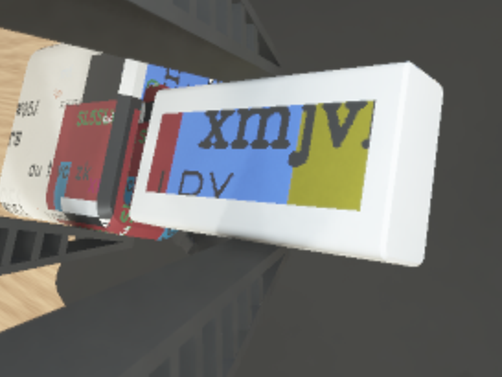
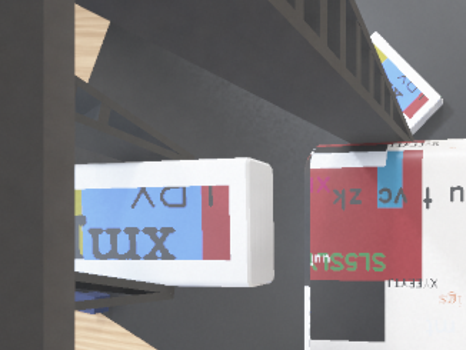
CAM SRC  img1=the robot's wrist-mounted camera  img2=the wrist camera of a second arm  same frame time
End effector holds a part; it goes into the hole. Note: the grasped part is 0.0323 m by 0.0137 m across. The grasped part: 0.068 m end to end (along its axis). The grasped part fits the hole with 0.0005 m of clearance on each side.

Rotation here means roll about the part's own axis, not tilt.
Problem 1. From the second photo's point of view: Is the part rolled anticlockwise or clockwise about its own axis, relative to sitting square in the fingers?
Anticlockwise
